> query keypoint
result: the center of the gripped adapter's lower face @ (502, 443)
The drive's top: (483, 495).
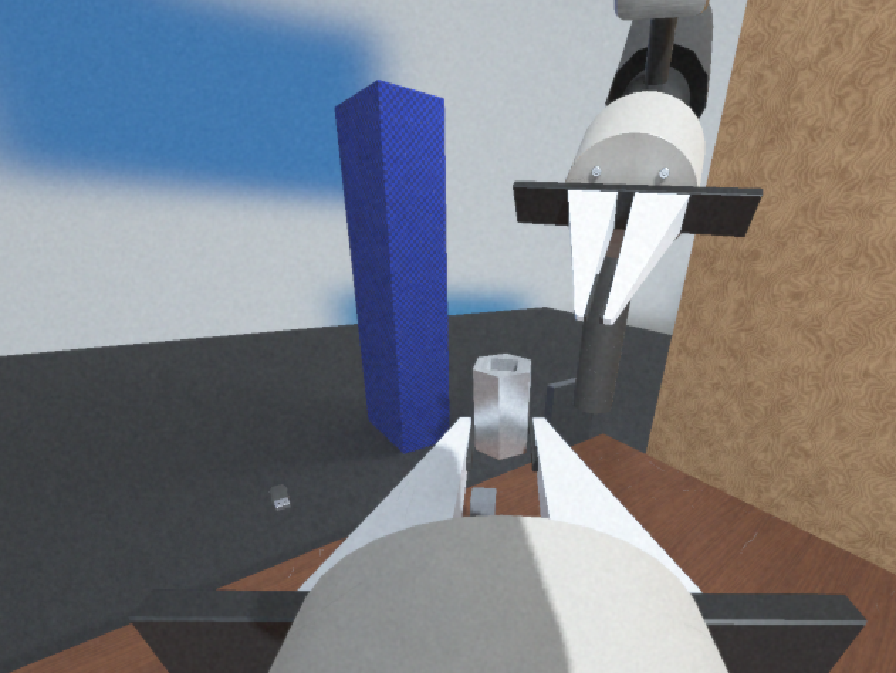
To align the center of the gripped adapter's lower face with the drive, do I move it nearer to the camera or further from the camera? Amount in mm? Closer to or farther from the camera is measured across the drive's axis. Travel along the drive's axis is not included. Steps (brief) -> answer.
Bottom at (502, 443), drive at (483, 495)
Gap along the axis ≈ 21.1 mm
Pushed straight on, it lands at (499, 490)
Its miss has a component of 5.4 px further from the camera
Scale that way ≈ 1.53 px/mm
Offset = 5.4 / 1.53 = 3.5 mm
Answer: 3.5 mm nearer
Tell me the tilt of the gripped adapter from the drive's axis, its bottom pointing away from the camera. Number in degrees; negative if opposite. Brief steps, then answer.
Bottom at (502, 443)
30 mm back along its center line: (502, 369)
If it were straight, that would be at (505, 366)
The difference has a component of 2.4 px nearer to the camera
At about 0.91 px/mm, that's 2.4 / 0.91 = 2.6 mm
Its tail end leans asin(2.6 / 30) = 5° that way, so its bottom points further from the camera
Answer: 5
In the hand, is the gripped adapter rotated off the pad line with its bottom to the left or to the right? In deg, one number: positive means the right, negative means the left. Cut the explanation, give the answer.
0
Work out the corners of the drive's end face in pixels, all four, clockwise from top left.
(472, 487), (496, 488), (495, 503), (470, 502)
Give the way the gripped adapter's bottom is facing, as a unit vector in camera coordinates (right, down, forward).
[-0.01, 0.87, 0.49]
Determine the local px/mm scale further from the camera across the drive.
1.6
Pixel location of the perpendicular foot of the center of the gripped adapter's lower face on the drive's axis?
(484, 447)
